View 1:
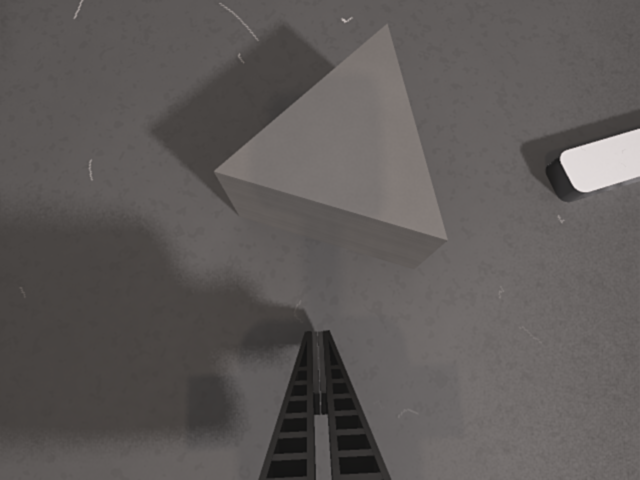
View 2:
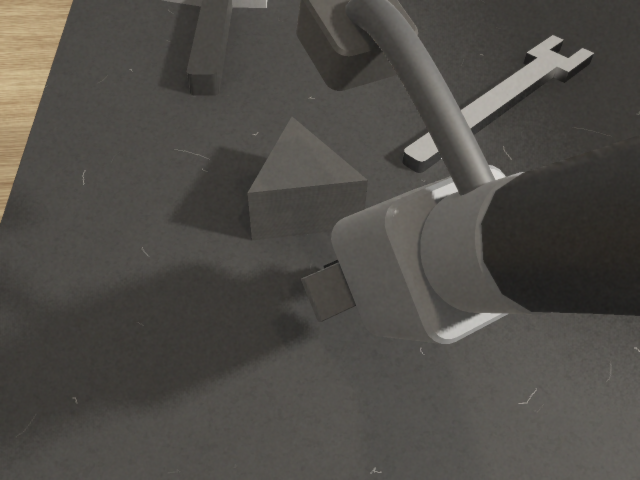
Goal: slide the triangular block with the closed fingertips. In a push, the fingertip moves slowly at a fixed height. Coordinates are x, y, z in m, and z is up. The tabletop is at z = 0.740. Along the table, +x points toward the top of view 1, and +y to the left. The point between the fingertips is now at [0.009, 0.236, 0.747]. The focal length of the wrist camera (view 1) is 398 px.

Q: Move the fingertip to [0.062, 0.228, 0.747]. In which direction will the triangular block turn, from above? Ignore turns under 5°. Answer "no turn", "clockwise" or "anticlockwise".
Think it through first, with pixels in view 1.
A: The push goes from [317, 341] to [337, 208].
In view 1, it goes mostly up.
The center of mass is at [345, 168]. Projected to the push's height, it's at [342, 184].
The push's line passes through the center of mass.
Pushing up, through the center of mass, slides it with almost no turn.
Answer: no turn

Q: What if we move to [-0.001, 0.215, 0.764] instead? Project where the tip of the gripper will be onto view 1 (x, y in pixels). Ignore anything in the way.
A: [381, 373]
